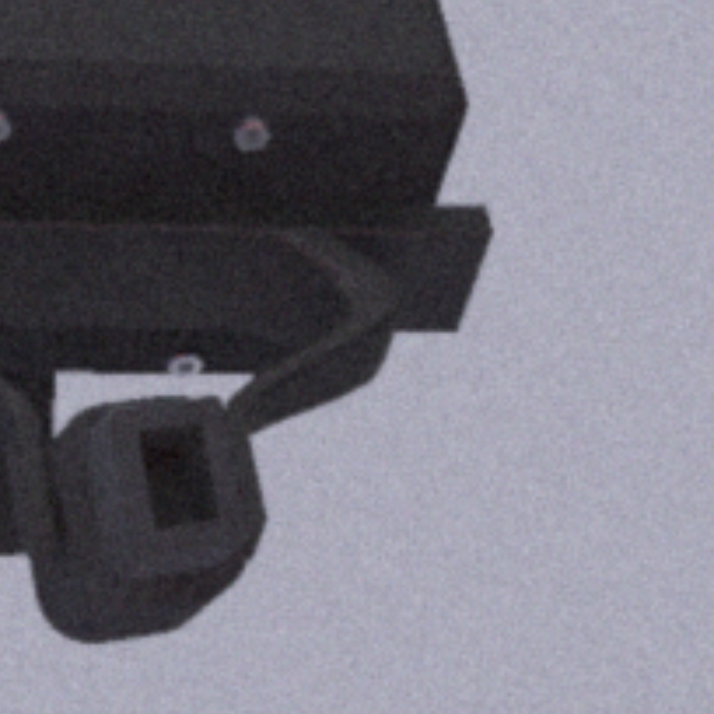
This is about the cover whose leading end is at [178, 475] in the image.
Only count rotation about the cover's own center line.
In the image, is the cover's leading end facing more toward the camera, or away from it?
toward
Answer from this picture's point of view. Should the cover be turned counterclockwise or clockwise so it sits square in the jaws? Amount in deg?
clockwise, 8 degrees
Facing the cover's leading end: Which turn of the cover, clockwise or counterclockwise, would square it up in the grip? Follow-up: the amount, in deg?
clockwise, 8 degrees
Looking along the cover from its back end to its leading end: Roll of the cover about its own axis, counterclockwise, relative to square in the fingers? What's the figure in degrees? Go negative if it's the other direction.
-8
